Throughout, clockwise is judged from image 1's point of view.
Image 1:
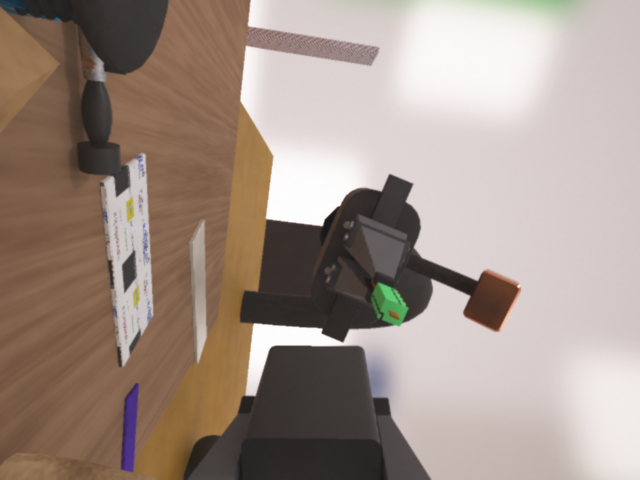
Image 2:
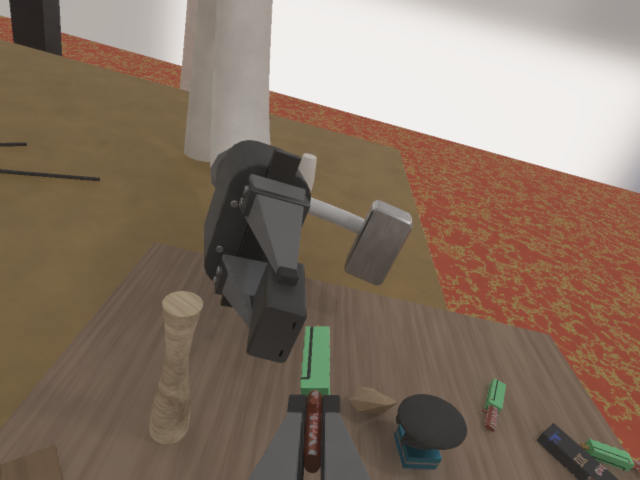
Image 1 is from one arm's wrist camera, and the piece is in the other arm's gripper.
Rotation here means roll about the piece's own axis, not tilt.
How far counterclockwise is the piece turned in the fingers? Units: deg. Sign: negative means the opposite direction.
0
